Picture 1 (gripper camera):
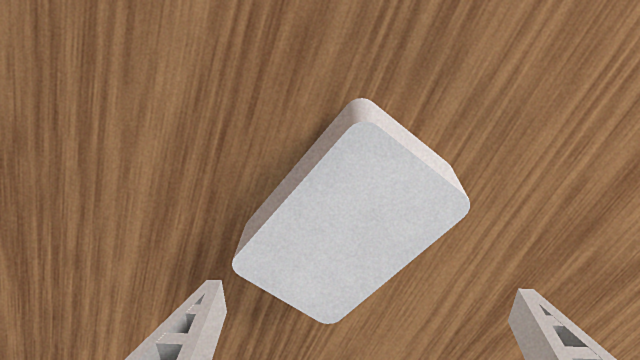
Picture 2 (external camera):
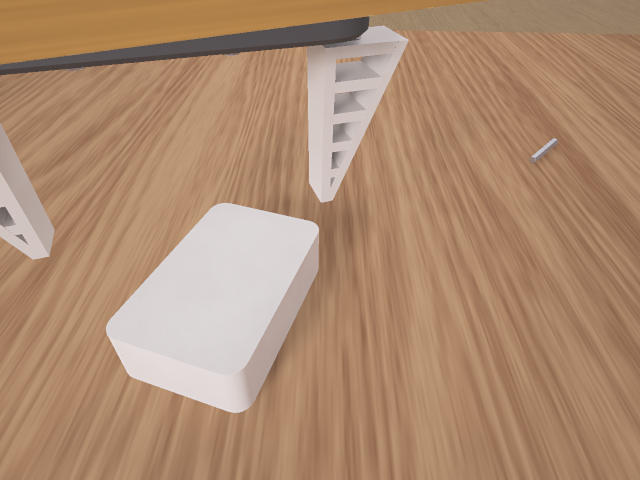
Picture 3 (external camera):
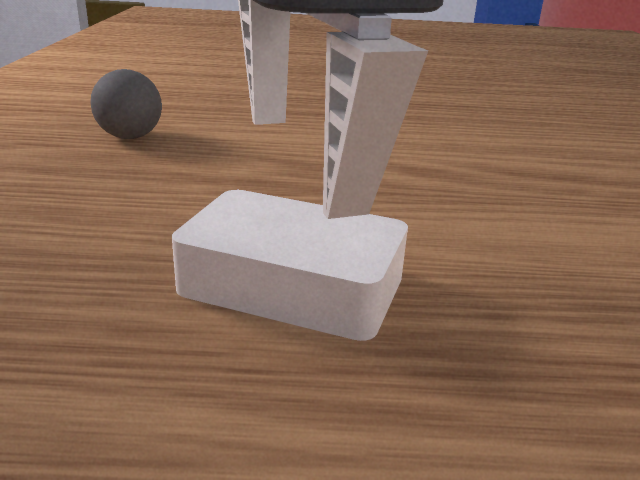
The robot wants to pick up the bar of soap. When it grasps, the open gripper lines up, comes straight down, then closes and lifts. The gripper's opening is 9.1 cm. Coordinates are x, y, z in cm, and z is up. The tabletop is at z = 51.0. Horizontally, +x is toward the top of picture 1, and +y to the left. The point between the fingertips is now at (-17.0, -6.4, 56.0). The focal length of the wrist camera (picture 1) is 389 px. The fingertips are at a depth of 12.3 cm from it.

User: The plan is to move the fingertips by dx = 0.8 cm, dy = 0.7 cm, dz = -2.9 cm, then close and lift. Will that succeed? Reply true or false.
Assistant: true

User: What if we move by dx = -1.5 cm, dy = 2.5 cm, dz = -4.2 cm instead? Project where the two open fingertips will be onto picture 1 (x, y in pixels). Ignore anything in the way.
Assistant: (197, 248) and (407, 253)
